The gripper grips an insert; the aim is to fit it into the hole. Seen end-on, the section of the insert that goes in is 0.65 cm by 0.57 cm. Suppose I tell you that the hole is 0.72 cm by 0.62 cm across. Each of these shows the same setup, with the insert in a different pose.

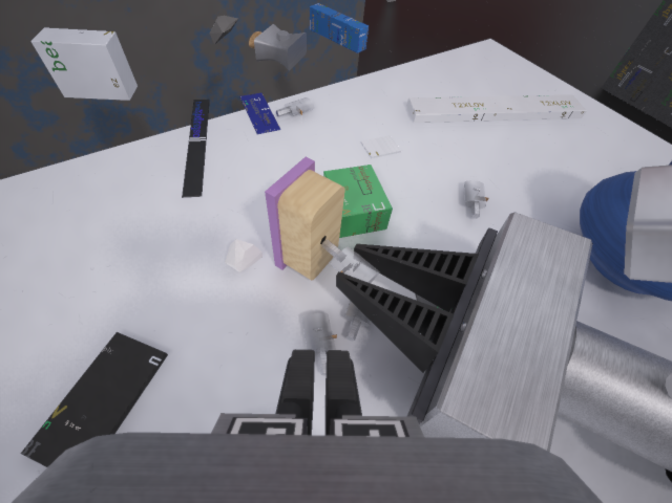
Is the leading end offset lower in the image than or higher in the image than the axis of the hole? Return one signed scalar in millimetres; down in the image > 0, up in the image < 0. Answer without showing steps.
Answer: +1.2
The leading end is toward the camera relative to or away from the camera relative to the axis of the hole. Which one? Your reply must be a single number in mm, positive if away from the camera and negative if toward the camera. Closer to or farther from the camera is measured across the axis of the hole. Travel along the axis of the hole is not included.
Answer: -0.7
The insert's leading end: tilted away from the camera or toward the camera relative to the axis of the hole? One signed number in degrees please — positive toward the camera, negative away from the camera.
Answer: -1
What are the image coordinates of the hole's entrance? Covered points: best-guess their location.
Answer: [323, 239]
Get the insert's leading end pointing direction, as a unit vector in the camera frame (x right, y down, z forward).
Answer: [-0.73, -0.62, 0.29]

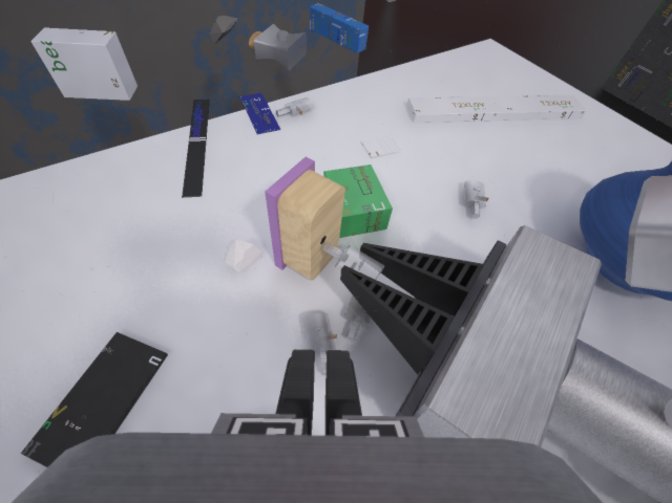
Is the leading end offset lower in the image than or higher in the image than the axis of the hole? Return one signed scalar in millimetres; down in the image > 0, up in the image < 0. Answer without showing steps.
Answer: +2.5
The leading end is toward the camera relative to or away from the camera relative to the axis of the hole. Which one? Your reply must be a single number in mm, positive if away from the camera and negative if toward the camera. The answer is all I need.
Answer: -0.8
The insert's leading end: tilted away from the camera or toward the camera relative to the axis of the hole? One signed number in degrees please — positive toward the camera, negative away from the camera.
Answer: +3
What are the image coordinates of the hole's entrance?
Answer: [323, 239]
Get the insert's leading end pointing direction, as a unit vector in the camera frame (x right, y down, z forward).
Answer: [-0.83, -0.50, 0.22]

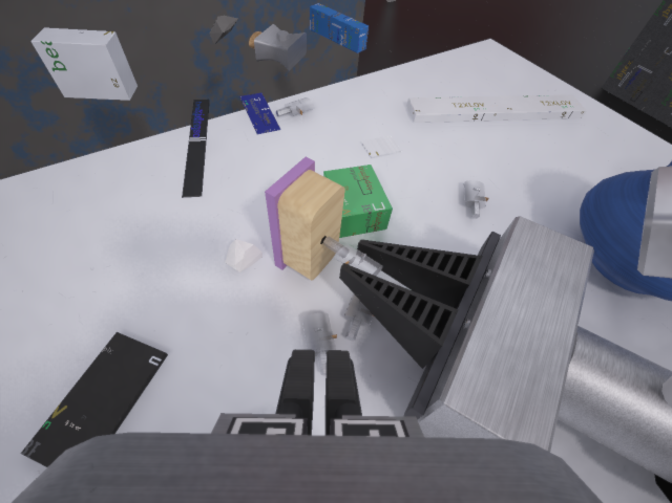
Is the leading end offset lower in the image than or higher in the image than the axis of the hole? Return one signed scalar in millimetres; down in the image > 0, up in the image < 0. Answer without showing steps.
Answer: -0.7
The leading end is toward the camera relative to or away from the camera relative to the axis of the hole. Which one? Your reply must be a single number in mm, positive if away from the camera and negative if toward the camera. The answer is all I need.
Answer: -1.2
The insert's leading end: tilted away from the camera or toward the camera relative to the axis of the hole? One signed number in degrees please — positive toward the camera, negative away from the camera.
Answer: -2
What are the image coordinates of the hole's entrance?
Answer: [323, 239]
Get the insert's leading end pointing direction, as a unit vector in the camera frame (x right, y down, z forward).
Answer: [-0.78, -0.54, 0.31]

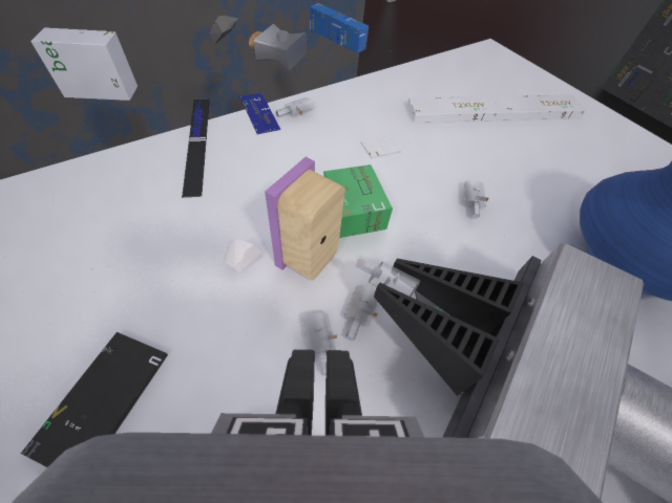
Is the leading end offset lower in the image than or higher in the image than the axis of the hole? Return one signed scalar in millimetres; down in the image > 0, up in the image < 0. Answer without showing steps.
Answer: +1.3
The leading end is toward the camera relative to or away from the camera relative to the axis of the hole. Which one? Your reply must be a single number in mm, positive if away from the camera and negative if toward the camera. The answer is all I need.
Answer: +2.3
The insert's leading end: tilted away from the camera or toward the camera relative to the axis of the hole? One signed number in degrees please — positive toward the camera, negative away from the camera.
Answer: -5
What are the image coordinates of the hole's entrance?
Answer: [323, 239]
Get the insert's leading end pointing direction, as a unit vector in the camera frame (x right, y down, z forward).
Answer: [-0.82, -0.45, 0.36]

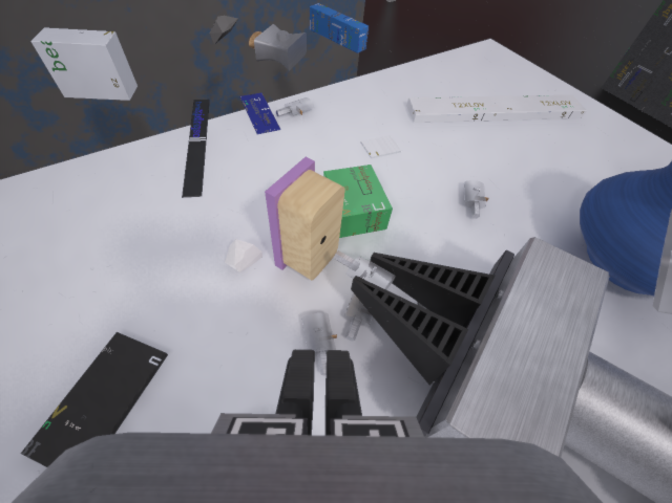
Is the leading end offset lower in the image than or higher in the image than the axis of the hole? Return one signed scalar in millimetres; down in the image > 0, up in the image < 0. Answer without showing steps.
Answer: +3.8
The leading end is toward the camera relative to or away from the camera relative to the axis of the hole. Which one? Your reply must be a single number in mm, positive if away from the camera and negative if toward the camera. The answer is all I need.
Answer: +3.0
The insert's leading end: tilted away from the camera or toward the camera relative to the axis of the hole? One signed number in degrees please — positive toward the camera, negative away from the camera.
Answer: -2
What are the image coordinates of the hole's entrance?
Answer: [323, 239]
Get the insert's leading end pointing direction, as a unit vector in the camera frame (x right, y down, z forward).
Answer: [-0.81, -0.49, 0.31]

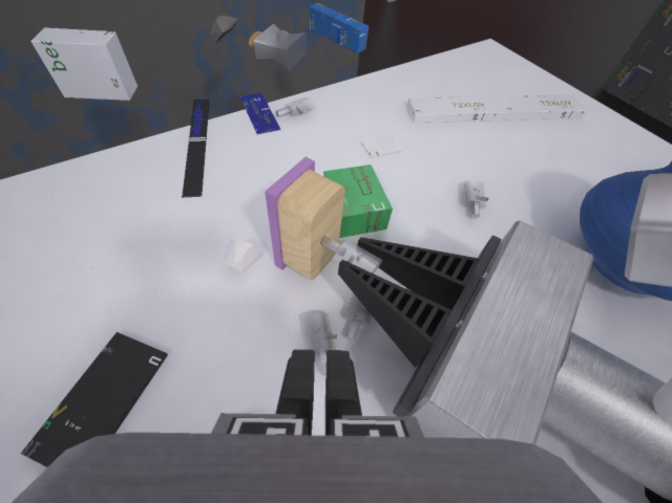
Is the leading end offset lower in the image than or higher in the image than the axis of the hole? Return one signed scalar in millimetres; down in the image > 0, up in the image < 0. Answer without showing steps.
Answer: 0.0
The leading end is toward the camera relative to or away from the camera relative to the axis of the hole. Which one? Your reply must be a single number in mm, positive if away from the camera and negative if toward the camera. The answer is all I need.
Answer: 0.0
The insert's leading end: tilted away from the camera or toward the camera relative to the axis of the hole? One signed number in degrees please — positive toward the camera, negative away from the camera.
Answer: 0
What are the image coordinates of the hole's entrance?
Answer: [323, 239]
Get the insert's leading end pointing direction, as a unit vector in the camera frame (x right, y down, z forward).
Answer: [-0.82, -0.49, 0.28]

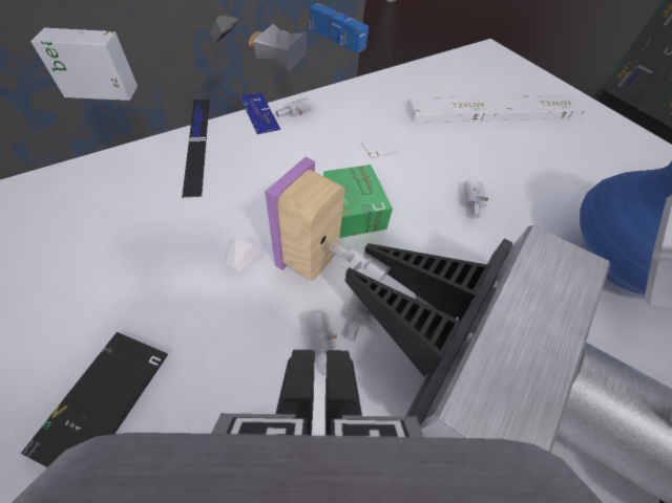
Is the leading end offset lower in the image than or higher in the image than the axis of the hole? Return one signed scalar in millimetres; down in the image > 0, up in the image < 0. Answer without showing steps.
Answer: +0.4
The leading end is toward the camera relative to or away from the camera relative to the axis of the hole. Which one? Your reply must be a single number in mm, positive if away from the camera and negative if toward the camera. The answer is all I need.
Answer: -1.4
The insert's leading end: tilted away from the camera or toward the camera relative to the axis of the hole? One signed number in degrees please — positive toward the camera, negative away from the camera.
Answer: -1
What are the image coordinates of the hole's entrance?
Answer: [323, 239]
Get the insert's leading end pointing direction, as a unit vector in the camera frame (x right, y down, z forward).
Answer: [-0.80, -0.52, 0.30]

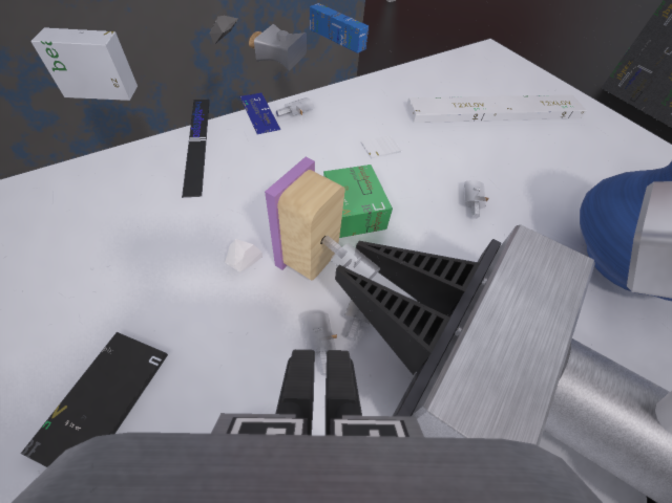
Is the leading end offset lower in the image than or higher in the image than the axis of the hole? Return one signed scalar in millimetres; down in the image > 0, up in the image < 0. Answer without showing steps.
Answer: -1.0
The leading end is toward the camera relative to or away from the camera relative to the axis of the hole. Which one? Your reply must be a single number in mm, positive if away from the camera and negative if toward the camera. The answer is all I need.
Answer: -1.6
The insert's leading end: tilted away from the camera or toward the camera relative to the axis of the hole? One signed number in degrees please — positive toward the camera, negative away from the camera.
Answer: -2
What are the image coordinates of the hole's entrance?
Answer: [323, 239]
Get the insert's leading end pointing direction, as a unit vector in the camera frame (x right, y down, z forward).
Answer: [-0.72, -0.62, 0.30]
